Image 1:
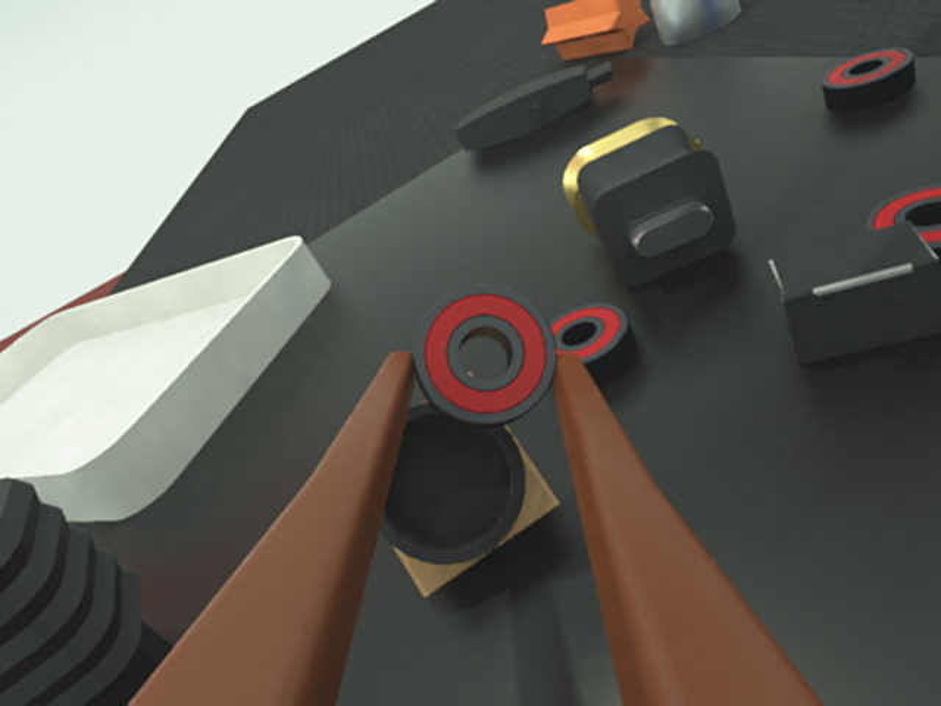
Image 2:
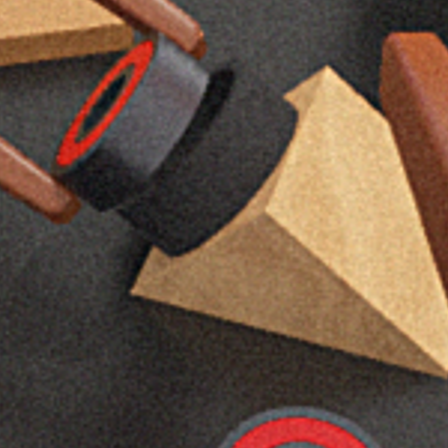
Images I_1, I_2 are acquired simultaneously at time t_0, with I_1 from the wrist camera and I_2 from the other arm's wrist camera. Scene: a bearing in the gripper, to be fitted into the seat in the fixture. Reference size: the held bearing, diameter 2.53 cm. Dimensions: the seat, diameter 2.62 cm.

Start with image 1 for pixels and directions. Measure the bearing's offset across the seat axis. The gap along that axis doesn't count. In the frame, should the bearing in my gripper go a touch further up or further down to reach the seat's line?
down
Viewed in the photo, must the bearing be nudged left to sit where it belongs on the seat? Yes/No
Yes
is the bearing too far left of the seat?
no
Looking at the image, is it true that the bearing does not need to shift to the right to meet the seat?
Yes
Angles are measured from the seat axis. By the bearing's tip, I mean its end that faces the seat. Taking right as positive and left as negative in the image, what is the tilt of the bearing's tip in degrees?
-4°
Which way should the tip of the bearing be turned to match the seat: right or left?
Right
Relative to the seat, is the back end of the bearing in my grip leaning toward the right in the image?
Yes
